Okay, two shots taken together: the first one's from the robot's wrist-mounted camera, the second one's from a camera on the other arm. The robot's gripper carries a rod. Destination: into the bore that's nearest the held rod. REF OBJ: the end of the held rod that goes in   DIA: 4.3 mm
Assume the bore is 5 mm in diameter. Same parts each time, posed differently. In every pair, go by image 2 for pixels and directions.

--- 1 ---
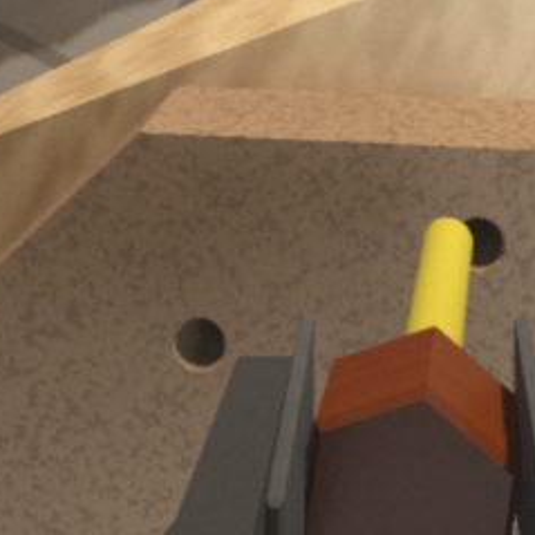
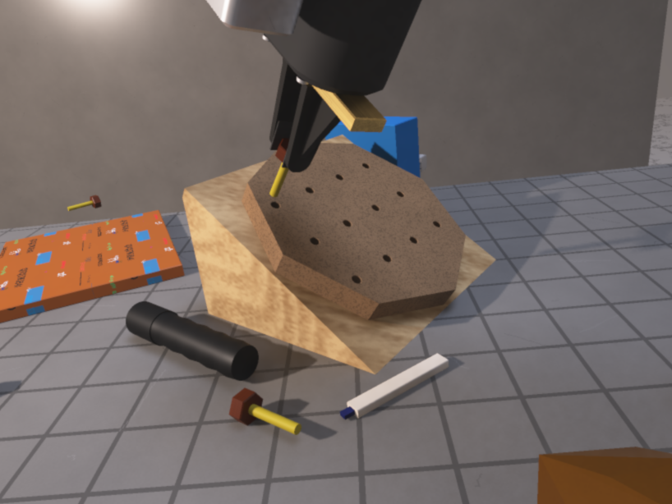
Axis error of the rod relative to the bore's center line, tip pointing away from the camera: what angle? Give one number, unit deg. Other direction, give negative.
3
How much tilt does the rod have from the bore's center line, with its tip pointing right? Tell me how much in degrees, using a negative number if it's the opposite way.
-2
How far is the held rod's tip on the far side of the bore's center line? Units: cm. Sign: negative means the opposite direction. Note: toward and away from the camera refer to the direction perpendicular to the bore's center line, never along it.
-0.5

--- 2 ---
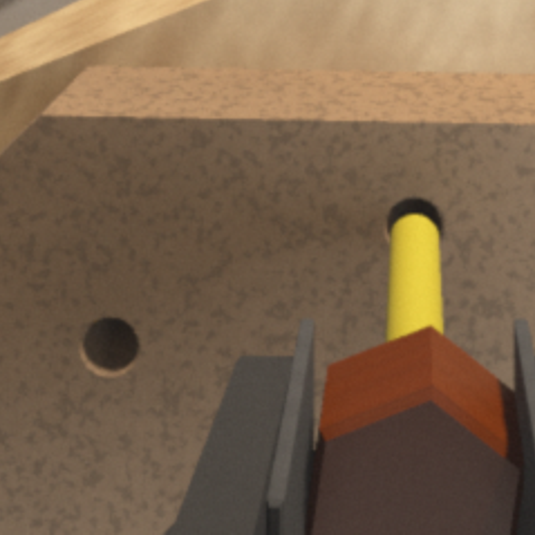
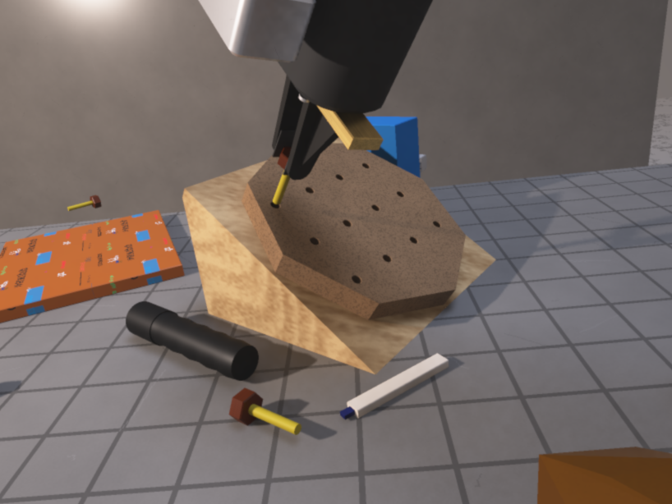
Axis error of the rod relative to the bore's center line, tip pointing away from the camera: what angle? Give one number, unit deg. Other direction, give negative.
0
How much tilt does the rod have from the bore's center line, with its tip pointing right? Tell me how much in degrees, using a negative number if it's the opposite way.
0
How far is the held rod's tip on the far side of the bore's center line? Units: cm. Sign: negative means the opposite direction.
0.0
